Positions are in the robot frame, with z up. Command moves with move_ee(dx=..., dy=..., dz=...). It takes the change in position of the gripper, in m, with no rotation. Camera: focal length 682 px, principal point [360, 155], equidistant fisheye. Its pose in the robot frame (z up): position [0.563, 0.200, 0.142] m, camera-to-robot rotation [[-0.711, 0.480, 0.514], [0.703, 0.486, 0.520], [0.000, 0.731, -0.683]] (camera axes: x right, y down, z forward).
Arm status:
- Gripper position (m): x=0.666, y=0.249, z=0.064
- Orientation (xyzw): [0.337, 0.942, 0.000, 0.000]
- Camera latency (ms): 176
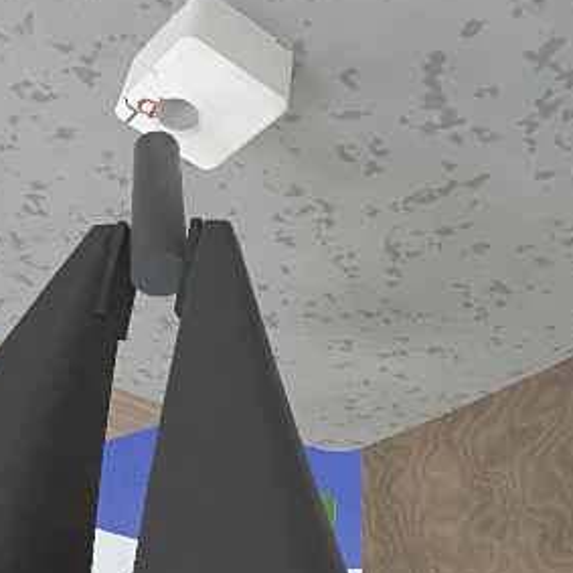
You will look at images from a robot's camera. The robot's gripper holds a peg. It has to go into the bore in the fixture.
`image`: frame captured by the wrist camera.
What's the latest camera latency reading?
176 ms
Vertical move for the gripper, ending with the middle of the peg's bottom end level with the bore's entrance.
move_ee(dx=0.000, dy=0.000, dz=-0.012)
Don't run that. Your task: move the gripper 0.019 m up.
move_ee(dx=0.000, dy=0.000, dz=0.019)
